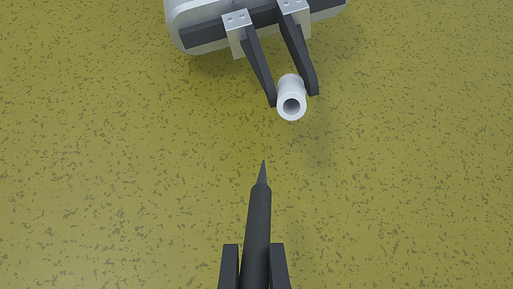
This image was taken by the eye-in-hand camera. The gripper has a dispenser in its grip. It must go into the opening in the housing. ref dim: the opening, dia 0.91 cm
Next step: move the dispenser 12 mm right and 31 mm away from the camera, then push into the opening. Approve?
Not yet. That move goes the wrong way. Move the dispenser 12 mm right and 31 mm toward the camera. Then slide it straight in.
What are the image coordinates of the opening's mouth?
(291,106)
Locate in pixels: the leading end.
(263,161)
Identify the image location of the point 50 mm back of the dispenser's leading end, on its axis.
(259,211)
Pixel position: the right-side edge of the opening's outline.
(300,107)
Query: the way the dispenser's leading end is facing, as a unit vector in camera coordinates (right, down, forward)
[0.05, -0.39, 0.92]
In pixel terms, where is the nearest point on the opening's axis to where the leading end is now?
(291,108)
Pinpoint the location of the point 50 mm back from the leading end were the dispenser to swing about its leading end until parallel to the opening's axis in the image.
(256,211)
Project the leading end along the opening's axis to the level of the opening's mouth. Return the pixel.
(263,159)
